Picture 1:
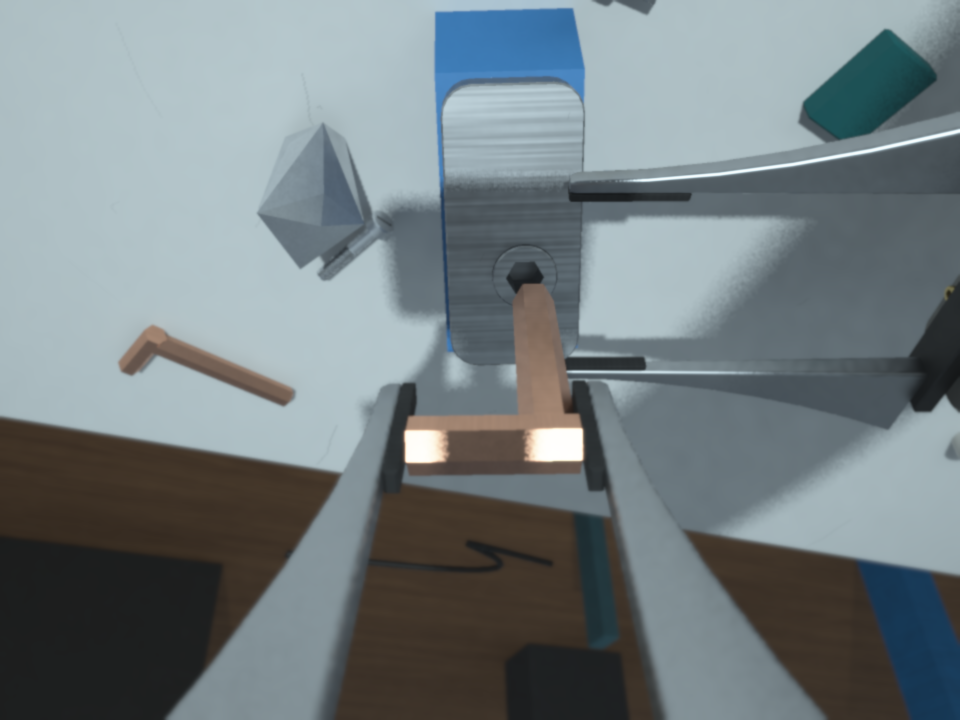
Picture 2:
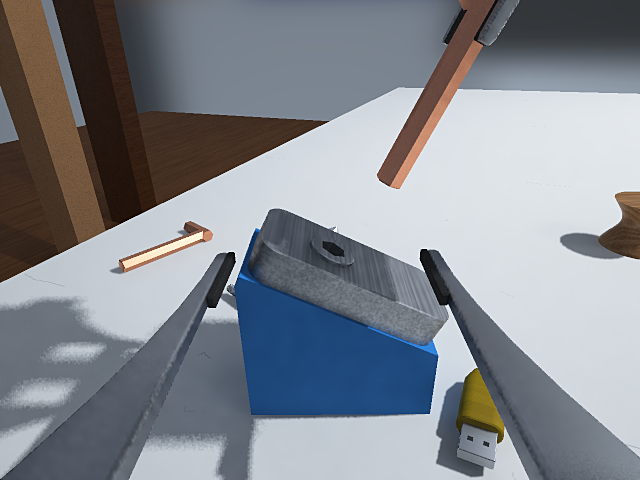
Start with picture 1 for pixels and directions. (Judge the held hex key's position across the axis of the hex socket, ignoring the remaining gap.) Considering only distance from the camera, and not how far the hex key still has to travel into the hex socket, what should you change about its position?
Move it farther from the camera
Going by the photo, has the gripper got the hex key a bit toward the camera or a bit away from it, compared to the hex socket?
A bit toward the camera, 5.1 mm.
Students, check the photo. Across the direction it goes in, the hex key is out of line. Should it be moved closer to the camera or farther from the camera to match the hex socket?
Farther
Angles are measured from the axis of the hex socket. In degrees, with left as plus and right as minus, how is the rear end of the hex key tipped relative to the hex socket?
+2°
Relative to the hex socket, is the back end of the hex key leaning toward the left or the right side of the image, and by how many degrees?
Toward the left side, 2 degrees
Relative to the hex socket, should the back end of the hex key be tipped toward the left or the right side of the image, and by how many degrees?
Toward the right side, 2 degrees
